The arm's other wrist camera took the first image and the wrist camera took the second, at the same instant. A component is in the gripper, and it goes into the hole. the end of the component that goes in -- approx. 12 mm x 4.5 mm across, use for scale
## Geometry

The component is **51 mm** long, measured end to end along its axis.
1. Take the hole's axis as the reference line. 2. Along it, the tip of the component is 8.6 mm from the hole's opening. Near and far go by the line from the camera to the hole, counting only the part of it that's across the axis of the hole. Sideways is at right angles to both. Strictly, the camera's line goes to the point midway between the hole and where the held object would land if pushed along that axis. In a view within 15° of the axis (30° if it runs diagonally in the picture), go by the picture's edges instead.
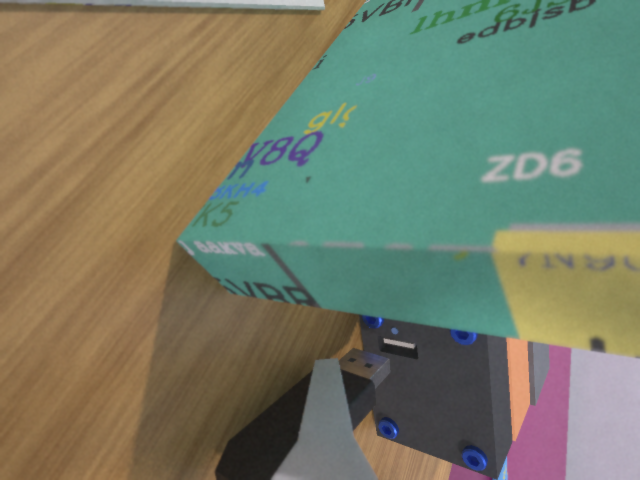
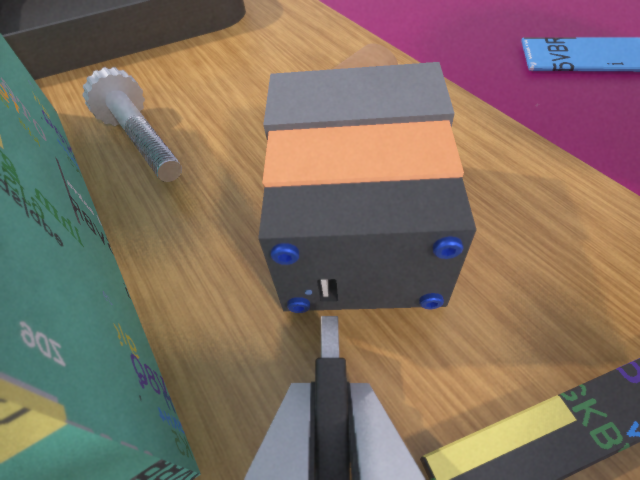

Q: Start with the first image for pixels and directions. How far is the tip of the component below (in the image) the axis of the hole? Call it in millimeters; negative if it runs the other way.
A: -2.6
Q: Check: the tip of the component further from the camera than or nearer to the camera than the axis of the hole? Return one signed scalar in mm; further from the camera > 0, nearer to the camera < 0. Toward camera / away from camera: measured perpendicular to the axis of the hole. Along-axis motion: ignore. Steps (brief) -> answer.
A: The first image: tip at [371, 359], hole at [397, 347]
The second image: tip at [329, 324], hole at [328, 290]
Let g be the gap along the axis, d the offset away from the first image's camera, and s the offset downward in the first image
s ≈ -2.6 mm
In the first image it looks 7.6 mm out along the axis: 0.66 g + 0.75 d + 0.01 s = 7.6
In the second image it looks 0.3 mm across the axis (right is positive): 0.76 d + 0.65 s = 0.3
Solving: g = 8.6 mm, d = 2.6 mm
Answer: 2.6
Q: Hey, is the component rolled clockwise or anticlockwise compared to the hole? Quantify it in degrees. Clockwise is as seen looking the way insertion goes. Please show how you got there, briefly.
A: Across its tip, its midline runs from [353, 353] to [390, 365]
Matched to the hole, that would run from [353, 355] to [390, 363]
So it's rolled about 5° clockwise
Answer: Clockwise, 5°
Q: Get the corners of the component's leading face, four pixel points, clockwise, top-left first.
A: [353, 347], [390, 358], [390, 372], [354, 360]
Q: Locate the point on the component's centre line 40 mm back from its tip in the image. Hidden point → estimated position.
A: [273, 455]
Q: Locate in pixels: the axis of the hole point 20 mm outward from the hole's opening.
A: [360, 384]
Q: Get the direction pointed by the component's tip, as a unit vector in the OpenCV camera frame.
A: [0.61, -0.29, 0.74]
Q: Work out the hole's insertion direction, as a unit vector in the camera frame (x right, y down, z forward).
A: [0.61, -0.28, 0.74]
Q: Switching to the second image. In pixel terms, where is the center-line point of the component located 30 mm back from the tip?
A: [331, 445]
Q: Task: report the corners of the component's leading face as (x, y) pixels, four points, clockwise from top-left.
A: [321, 315], [338, 315], [336, 333], [320, 333]
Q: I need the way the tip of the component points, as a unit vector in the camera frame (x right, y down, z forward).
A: [0.00, -0.81, 0.59]
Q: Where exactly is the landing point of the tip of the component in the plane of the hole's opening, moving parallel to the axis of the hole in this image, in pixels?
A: [329, 297]
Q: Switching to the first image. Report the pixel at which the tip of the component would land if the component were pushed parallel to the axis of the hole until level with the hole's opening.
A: [386, 345]
